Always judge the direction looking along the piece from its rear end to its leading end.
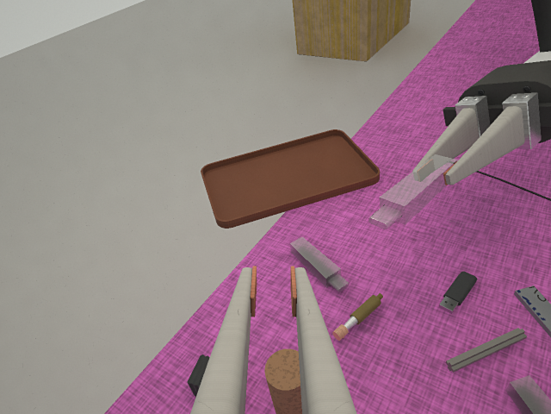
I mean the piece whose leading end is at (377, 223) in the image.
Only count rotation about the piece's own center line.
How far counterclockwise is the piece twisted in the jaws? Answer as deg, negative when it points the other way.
11

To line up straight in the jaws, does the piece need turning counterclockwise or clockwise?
Clockwise
